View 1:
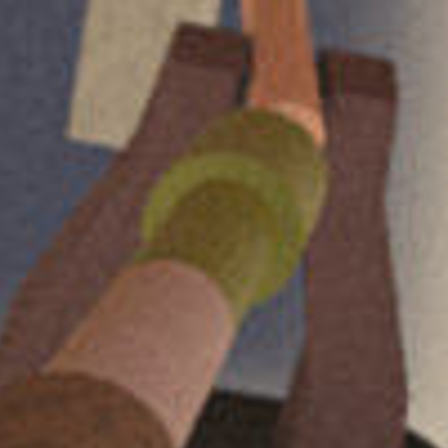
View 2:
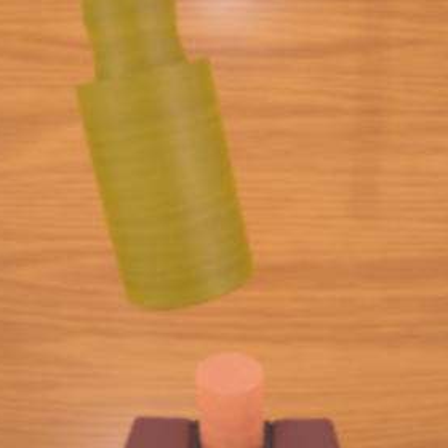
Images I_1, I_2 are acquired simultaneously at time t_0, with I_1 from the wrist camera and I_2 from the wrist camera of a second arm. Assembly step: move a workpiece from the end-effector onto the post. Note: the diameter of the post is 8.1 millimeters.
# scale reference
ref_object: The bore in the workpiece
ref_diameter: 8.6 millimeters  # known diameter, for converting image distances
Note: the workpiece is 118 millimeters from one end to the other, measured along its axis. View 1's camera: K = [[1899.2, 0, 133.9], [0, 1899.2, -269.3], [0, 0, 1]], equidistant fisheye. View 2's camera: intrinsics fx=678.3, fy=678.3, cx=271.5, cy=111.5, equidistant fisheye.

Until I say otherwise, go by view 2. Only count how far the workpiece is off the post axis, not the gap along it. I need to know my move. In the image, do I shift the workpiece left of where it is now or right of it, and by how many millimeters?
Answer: Right of it, 3.9 mm

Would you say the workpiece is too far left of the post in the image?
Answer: Yes

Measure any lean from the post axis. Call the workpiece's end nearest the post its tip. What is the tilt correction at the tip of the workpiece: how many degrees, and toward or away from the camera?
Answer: 12° away from the camera

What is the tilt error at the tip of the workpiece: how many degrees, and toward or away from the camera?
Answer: 12° toward the camera

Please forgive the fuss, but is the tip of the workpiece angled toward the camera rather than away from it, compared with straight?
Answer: Yes

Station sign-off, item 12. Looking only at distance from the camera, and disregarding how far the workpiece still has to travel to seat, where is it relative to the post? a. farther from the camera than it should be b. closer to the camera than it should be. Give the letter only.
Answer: a

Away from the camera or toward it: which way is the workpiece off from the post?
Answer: away

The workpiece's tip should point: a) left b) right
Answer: a

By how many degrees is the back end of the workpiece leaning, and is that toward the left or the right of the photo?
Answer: 10°, toward the left.
